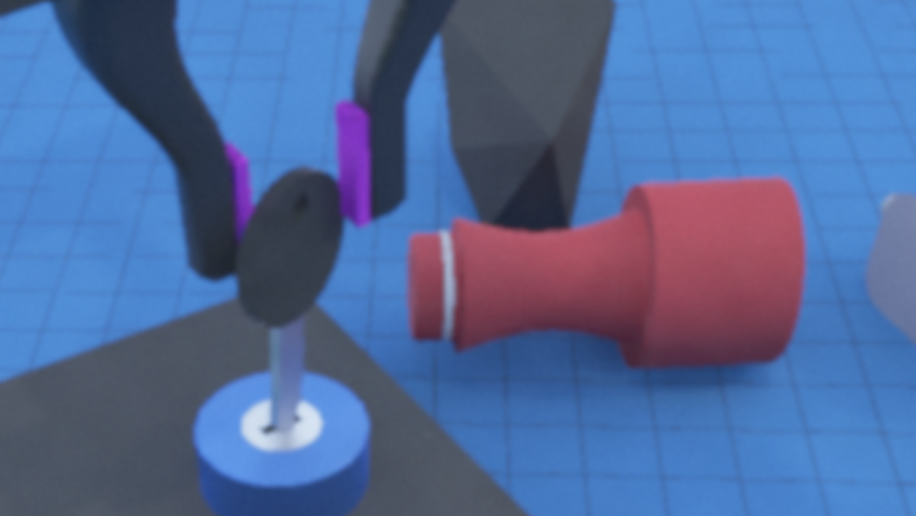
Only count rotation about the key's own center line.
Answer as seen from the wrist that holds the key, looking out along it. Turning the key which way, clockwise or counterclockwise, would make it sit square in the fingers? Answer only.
clockwise
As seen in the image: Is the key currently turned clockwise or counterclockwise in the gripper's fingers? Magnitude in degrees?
24° counterclockwise
